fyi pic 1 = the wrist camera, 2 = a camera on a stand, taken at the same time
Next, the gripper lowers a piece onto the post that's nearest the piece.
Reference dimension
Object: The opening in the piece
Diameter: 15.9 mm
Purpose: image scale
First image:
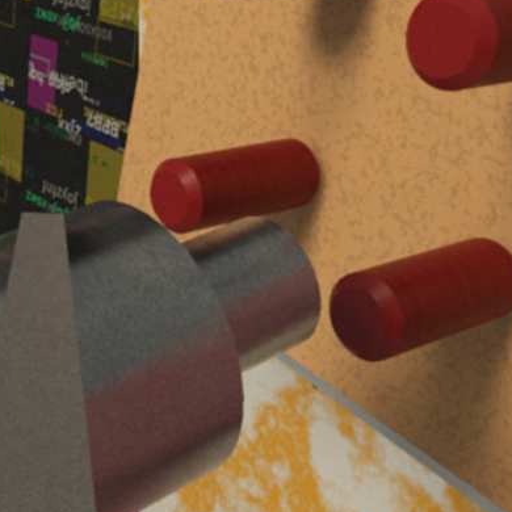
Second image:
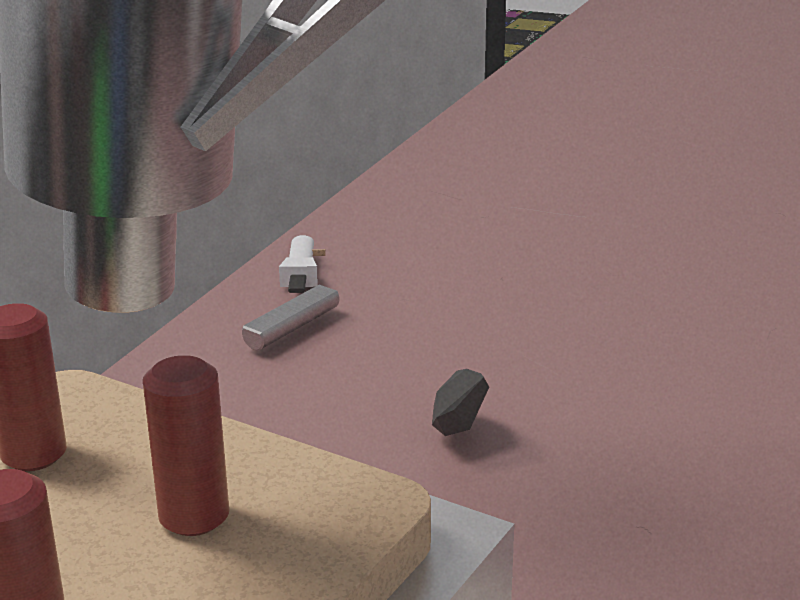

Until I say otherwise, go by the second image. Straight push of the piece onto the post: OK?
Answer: No. Tilt the piece's back end 6° left and 6° away from the camera, pivoting on its leading end. Shift the piece 9 mm right and 3 mm toward the camera. Then guide it straight on.
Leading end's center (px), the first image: (270,281)
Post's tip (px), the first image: (356,319)
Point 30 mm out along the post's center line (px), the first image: (220,364)
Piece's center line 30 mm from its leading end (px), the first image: (111,352)
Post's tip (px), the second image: (179,368)
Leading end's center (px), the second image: (120,285)
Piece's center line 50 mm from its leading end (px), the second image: (121,30)
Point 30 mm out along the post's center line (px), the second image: (165,227)
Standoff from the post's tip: 18 mm
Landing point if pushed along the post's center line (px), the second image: (129,367)
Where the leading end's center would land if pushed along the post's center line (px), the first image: (348,259)
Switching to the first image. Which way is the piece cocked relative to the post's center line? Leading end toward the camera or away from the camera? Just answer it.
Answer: Toward
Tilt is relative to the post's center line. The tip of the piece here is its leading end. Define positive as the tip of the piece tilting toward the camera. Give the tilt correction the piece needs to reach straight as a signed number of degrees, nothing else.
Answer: -6
